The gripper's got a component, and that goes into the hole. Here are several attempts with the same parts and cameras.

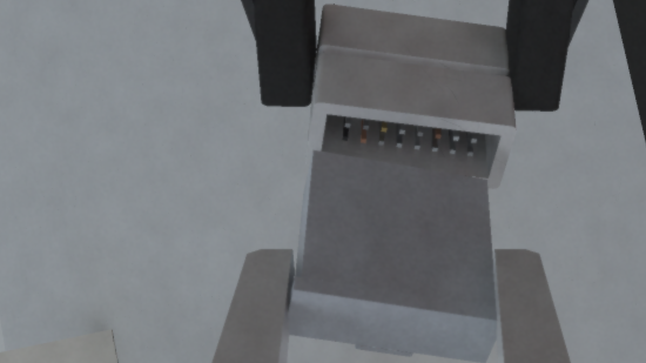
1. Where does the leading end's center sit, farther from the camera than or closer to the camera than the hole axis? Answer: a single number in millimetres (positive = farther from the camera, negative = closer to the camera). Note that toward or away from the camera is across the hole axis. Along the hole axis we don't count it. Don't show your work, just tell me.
-0.4
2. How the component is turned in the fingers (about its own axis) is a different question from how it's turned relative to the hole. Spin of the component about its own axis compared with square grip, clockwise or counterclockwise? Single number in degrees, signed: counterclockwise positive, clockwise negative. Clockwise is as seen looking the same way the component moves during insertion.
-13
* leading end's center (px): (395, 183)
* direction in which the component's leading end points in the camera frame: [0.00, -0.67, 0.74]

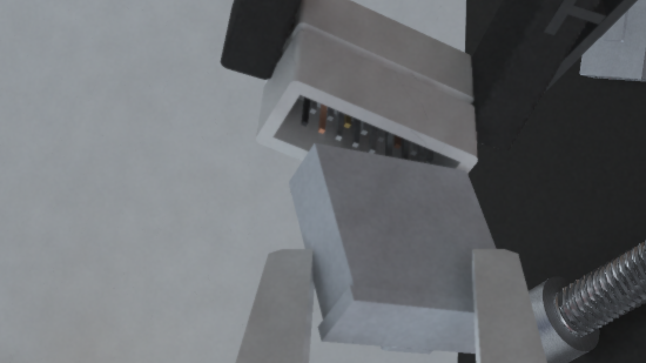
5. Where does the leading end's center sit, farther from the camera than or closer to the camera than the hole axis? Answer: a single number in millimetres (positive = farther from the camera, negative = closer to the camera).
0.8
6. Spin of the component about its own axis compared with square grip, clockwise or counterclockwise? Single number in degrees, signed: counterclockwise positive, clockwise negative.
-30
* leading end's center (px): (379, 174)
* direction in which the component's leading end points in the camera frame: [-0.26, -0.74, 0.62]

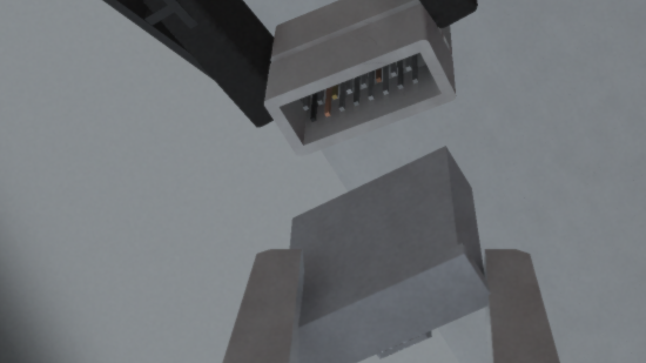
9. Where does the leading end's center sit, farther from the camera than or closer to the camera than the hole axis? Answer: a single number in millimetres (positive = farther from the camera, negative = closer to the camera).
-2.7
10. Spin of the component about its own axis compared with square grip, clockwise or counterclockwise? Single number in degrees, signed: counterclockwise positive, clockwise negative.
28
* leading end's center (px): (381, 201)
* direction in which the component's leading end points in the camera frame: [-0.04, -0.53, 0.85]
